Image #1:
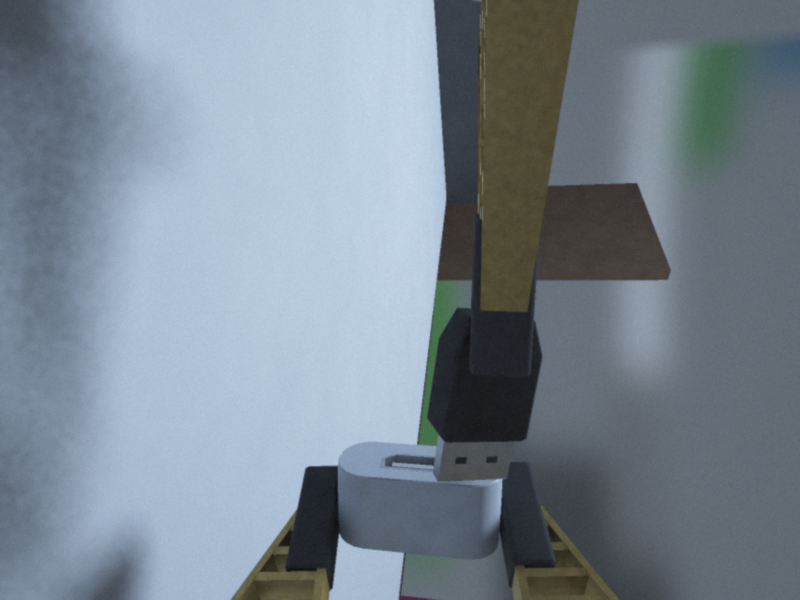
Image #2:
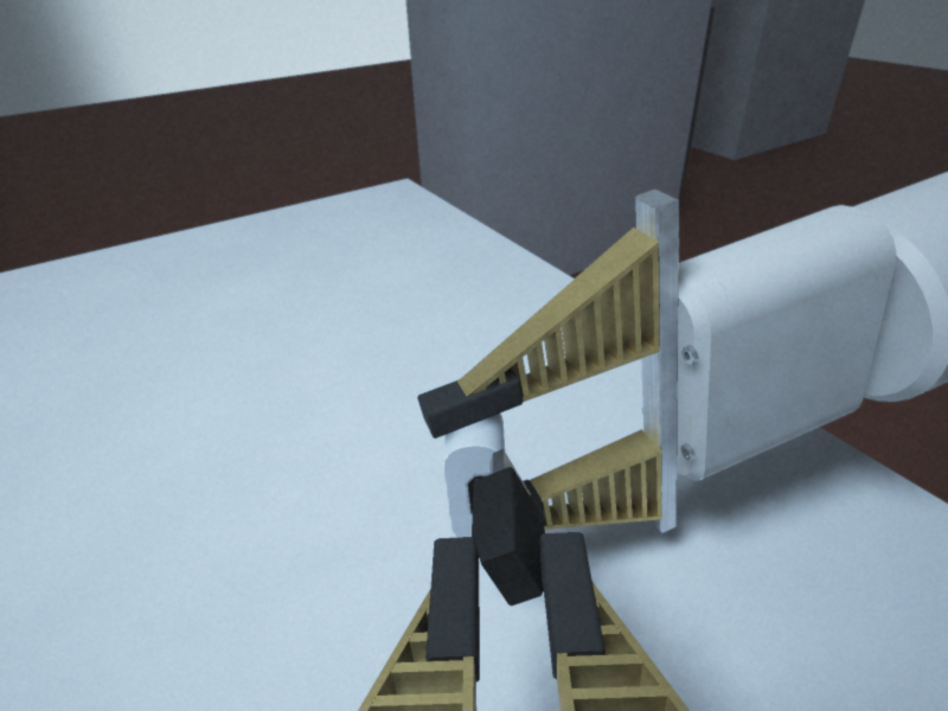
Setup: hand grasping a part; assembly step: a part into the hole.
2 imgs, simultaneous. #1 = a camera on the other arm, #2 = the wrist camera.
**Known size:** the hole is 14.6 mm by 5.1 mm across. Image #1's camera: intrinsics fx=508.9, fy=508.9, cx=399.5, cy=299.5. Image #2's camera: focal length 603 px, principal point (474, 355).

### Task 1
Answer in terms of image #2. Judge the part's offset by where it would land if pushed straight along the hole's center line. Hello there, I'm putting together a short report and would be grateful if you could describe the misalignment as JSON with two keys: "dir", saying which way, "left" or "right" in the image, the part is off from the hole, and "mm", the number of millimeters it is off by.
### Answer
{"dir": "right", "mm": 7}

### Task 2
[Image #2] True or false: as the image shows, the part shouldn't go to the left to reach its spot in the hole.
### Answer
False

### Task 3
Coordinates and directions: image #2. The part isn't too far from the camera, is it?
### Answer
No, it isn't.

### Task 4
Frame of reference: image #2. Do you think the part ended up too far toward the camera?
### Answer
Yes

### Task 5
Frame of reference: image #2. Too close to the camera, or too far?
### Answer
Too close.

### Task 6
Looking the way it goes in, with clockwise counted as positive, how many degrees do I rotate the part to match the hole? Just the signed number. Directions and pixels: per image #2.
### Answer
+24

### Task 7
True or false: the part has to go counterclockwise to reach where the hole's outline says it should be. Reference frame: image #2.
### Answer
False.

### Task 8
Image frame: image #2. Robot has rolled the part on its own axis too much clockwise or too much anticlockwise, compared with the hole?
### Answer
anticlockwise

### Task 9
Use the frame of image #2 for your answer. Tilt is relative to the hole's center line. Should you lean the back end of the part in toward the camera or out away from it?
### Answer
away

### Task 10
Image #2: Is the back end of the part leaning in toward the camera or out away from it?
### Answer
toward
